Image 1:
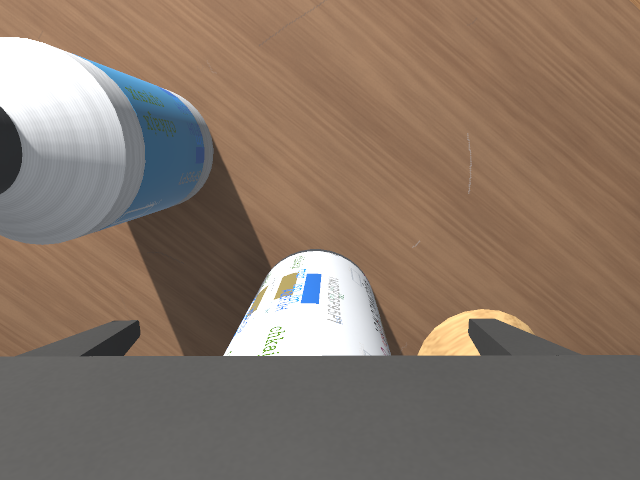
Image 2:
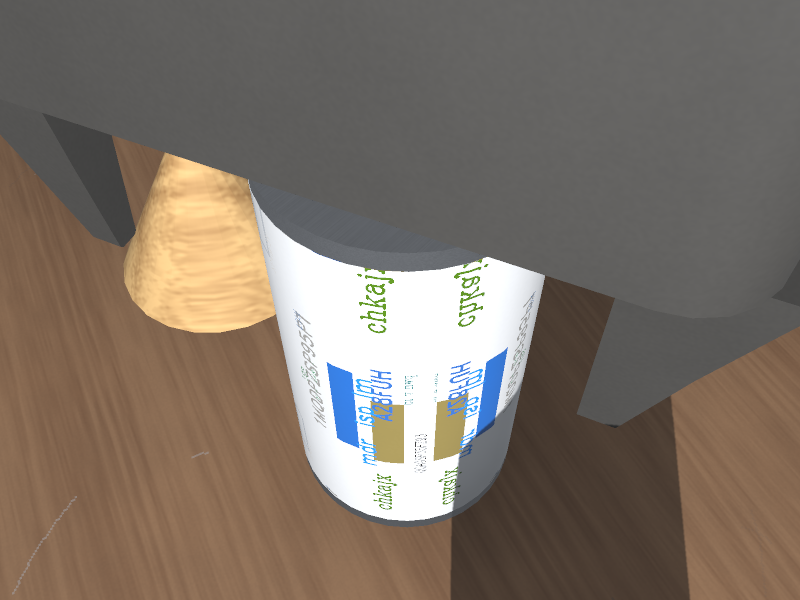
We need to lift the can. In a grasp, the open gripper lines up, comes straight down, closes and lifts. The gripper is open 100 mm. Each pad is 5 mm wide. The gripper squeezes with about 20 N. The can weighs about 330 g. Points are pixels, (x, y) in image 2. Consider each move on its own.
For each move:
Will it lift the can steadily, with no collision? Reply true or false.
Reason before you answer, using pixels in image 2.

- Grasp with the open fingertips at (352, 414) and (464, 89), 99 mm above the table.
Way in: clear.
The fingers overlap it by 23 mm from their tips.
Width at the pads: 65 mm
Once gripped, the pads press on it head-on.
Weight: about 330 g
Center of mass: (406, 314), 4 mm horizontally from the middle of where it's gripped
The pads can hold that.
Answer: true

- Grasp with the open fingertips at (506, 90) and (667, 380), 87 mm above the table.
Way in: clear.
Between the pads: nothing. They close 7 mm to the side of it.
Answer: false

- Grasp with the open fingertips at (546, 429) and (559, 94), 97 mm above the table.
Way in: clear.
The fingers overlap it by 25 mm from their tips.
They meet a corner or a slope.
That's too steep for friction to hold.
Answer: false
